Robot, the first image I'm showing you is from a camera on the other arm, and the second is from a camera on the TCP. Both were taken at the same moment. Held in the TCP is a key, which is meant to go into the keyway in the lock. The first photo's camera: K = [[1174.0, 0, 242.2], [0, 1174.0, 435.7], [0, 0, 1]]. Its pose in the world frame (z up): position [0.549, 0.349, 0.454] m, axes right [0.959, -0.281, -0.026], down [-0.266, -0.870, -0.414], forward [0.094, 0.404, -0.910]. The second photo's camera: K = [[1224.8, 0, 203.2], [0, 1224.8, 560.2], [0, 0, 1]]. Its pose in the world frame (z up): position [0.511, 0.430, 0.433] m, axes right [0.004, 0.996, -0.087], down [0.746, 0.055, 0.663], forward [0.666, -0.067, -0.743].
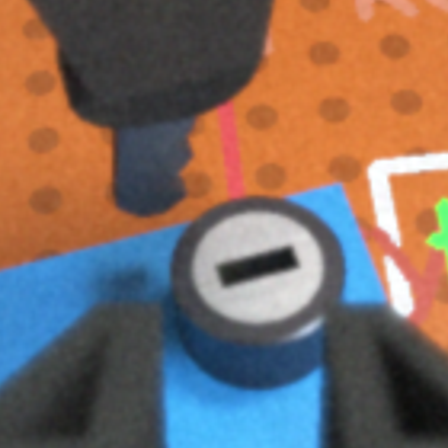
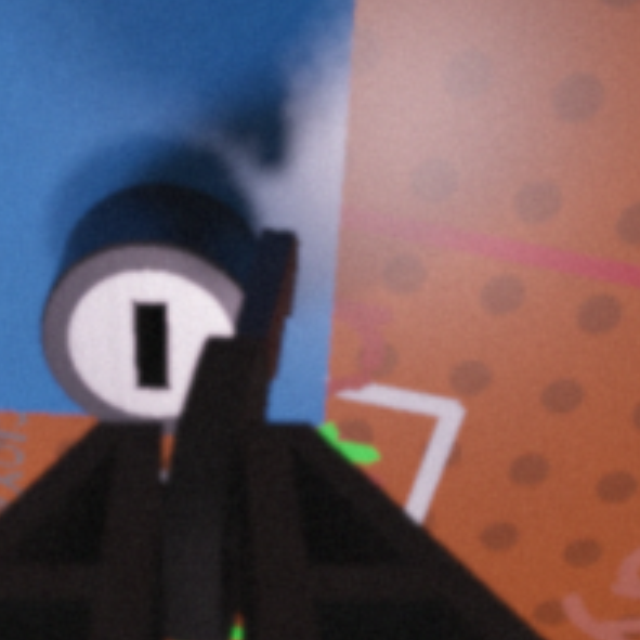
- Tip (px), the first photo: (149, 206)
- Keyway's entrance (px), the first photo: (257, 266)
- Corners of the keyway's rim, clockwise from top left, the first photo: (214, 264), (292, 244), (301, 268), (222, 289)
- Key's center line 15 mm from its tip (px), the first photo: (155, 129)
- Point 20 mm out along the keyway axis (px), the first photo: (254, 153)
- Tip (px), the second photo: (283, 253)
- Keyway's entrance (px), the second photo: (151, 346)
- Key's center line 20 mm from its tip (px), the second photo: (240, 414)
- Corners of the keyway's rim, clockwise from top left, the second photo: (130, 299), (169, 300), (171, 391), (135, 389)
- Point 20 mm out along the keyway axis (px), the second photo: (120, 488)
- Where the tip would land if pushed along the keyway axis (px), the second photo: (283, 251)
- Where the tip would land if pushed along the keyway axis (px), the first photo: (150, 208)
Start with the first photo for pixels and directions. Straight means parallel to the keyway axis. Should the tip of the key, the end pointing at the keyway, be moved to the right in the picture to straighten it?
Yes
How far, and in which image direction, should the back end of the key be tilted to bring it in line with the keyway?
7° to the left
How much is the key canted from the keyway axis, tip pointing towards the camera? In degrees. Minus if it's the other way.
-5
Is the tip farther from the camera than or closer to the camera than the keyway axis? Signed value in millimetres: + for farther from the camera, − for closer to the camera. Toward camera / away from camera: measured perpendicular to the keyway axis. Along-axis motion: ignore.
+9.1
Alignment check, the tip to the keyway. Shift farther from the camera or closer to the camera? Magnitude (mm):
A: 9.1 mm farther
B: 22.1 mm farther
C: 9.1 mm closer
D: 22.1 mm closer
C
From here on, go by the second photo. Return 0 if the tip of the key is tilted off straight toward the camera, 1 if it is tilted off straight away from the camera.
0
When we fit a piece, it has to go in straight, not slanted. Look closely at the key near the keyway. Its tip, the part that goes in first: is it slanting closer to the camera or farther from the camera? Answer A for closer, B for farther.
A
